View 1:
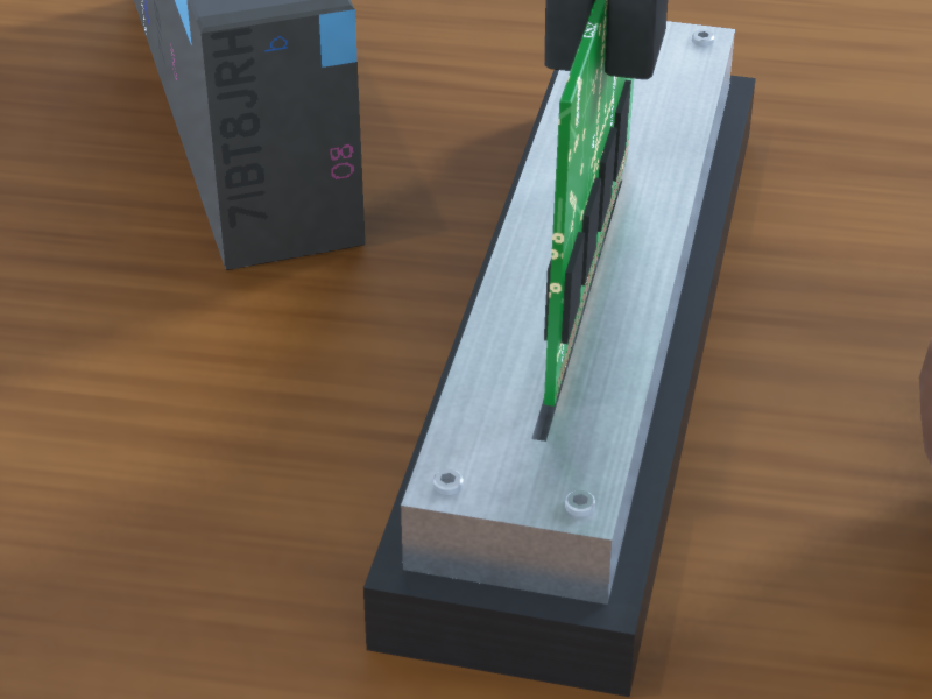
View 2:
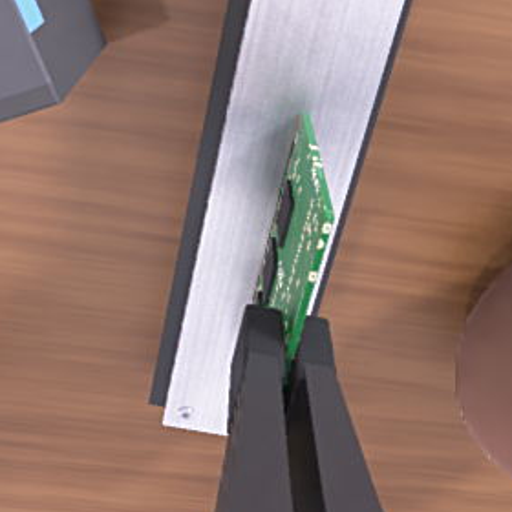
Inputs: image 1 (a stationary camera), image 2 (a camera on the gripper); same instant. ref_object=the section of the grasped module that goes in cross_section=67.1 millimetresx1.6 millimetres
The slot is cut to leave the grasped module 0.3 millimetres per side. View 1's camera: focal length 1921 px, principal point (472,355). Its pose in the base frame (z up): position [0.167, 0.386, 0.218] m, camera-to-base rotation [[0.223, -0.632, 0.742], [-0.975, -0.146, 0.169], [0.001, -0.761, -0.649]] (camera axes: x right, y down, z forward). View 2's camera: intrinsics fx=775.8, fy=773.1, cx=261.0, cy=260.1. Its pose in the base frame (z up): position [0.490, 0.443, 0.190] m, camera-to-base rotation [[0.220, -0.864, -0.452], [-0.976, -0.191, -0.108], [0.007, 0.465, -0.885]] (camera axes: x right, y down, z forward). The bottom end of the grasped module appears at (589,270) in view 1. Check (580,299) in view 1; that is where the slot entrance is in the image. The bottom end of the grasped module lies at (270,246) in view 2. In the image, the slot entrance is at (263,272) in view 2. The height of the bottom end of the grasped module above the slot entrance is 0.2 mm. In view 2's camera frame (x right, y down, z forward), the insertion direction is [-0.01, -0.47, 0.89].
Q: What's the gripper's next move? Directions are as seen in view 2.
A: Shift the grasped module 0.002 m to the left and 0.007 m away from the viewer. Then guide it straight in.
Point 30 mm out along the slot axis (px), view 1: (588,142)
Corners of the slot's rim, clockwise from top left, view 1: (609,180), (622,182), (547,438), (532,435)
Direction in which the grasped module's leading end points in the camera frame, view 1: [-0.01, 0.76, 0.65]
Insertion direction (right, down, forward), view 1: [0.00, 0.76, 0.65]
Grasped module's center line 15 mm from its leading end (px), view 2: (272,277)
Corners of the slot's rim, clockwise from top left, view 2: (292,143), (301,145), (239,382), (231,380)
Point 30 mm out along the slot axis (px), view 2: (265,341)
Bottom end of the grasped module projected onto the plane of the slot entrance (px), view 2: (270,246)
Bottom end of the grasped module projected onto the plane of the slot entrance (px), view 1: (589,272)
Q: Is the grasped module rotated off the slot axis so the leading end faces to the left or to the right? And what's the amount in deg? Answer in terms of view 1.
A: Left, 1°
